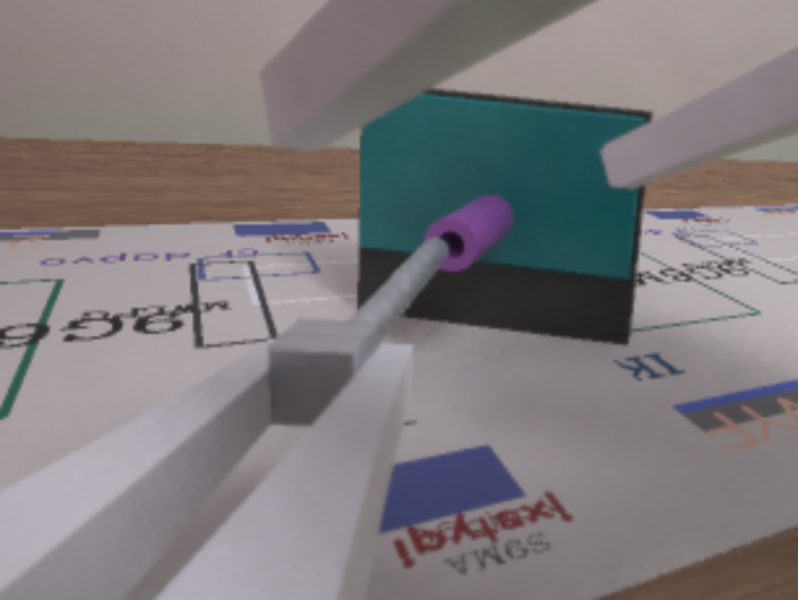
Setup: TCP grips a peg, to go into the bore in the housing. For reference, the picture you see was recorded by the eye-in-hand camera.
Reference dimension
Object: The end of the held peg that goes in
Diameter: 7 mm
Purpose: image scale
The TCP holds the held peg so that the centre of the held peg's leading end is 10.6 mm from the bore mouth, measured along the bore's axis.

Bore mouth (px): [450, 245]
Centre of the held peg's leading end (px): [435, 250]
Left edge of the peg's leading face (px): [421, 250]
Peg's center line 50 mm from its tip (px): [371, 323]
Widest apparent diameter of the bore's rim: 29 px
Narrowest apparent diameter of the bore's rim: 26 px
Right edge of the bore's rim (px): [464, 245]
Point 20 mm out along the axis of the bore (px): [422, 264]
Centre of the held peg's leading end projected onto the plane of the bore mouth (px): [449, 241]

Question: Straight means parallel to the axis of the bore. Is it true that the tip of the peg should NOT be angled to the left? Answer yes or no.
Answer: yes

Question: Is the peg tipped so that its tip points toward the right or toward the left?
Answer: Its tip points toward the left.

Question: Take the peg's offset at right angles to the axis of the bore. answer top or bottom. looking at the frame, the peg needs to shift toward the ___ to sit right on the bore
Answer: bottom

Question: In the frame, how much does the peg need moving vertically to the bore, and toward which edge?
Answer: 1 mm, toward the bottom edge

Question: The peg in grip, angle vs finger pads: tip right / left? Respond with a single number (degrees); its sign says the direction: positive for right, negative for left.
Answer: 0

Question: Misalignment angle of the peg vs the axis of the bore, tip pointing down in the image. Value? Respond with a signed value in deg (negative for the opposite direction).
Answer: -2

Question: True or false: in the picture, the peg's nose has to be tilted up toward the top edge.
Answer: False
